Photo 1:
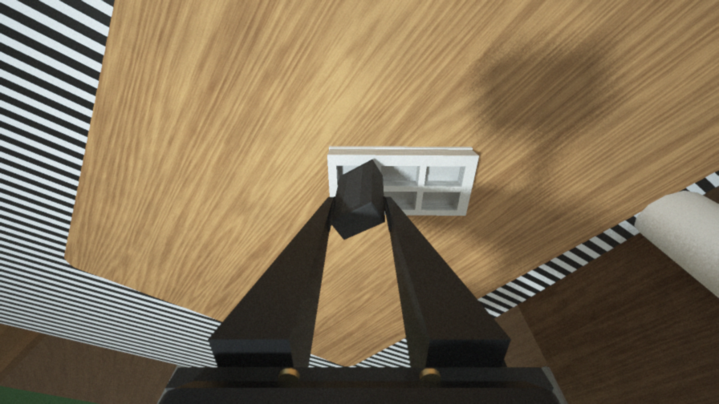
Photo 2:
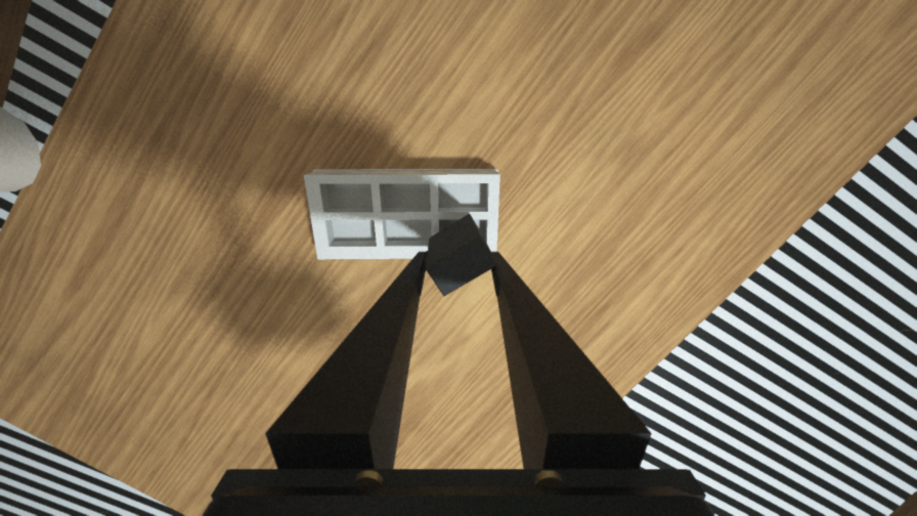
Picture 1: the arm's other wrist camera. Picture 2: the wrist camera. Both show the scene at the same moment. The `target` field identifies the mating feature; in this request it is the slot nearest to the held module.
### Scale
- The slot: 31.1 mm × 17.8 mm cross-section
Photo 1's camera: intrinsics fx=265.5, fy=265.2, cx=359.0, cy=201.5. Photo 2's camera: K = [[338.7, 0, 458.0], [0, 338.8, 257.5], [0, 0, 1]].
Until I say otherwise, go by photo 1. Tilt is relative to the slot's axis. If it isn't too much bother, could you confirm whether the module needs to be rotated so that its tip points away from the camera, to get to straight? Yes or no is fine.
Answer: Yes
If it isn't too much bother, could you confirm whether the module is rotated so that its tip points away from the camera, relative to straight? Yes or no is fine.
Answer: No
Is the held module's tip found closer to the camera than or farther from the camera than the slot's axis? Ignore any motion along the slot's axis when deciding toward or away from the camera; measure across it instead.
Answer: closer
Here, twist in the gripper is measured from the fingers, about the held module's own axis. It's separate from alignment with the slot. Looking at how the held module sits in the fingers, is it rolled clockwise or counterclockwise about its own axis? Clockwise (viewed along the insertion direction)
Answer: counterclockwise
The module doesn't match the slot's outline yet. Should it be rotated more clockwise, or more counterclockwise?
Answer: It should be rotated more clockwise.
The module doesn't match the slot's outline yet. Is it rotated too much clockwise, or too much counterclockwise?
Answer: It's rotated too much counterclockwise.
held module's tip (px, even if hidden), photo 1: [361, 175]
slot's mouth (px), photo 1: [355, 175]
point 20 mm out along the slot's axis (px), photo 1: [354, 186]
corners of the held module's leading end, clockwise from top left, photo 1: [341, 175], [371, 159], [381, 174], [351, 189]
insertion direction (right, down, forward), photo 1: [0.02, -0.48, 0.88]
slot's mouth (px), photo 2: [463, 232]
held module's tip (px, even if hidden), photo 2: [456, 236]
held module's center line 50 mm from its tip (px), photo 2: [460, 259]
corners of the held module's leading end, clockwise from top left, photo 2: [431, 237], [469, 214], [481, 234], [443, 256]
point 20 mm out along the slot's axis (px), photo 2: [464, 243]
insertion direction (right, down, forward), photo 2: [-0.02, -0.37, 0.93]
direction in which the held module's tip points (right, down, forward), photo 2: [-0.05, -0.29, 0.95]
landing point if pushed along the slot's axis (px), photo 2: [456, 235]
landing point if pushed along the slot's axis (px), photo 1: [361, 174]
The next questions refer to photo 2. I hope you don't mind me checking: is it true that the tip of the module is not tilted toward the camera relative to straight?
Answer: Yes
